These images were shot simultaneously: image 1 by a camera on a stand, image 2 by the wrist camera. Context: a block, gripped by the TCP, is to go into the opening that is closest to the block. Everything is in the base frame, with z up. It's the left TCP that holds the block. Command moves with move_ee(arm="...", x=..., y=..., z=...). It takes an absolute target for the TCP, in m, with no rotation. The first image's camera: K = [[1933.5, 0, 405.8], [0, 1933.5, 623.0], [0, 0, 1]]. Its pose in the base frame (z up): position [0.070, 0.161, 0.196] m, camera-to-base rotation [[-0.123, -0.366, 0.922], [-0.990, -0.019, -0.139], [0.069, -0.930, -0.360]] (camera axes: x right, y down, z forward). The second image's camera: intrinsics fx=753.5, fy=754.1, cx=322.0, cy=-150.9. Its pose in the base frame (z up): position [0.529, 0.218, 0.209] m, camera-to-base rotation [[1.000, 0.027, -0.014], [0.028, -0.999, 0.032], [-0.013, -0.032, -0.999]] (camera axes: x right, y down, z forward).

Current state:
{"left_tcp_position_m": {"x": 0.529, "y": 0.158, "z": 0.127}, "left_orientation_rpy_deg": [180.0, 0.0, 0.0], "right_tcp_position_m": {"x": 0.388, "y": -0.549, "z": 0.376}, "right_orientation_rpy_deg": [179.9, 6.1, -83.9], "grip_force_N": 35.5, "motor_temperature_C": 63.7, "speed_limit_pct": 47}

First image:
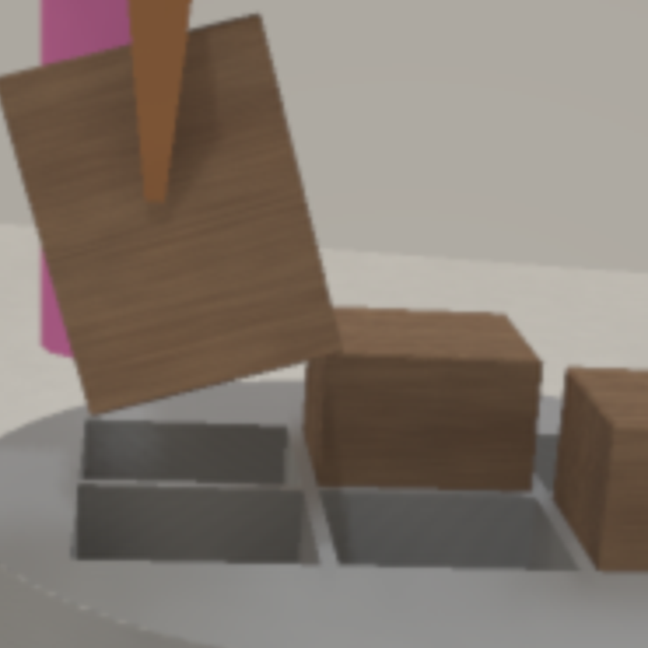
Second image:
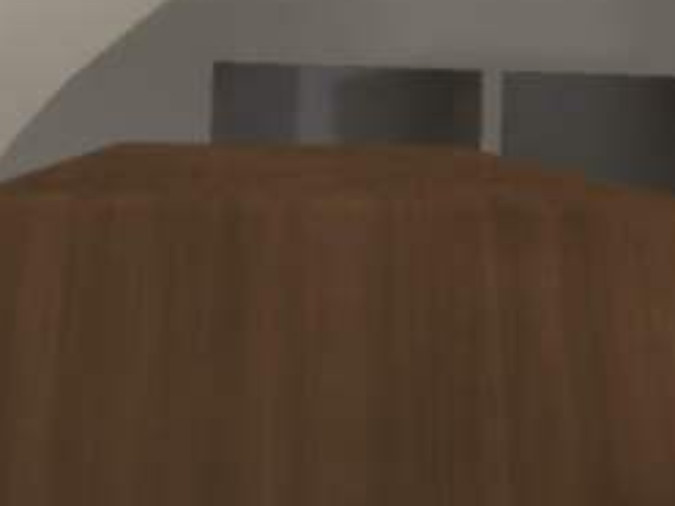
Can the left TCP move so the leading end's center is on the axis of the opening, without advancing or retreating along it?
move_ee(arm="left", x=0.539, y=0.162, z=0.127)

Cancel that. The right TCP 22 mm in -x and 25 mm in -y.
move_ee(arm="right", x=0.366, y=-0.574, z=0.376)
